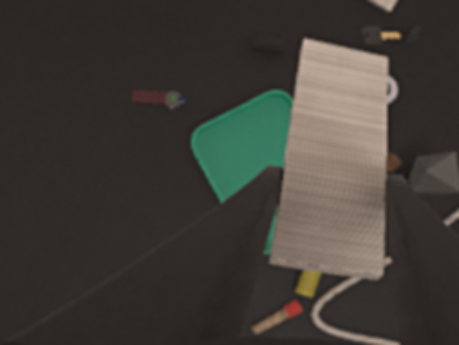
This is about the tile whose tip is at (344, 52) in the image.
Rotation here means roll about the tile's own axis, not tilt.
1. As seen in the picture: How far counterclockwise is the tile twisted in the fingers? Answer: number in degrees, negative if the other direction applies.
-13

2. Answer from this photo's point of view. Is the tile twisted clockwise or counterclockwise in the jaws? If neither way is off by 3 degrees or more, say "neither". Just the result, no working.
Clockwise
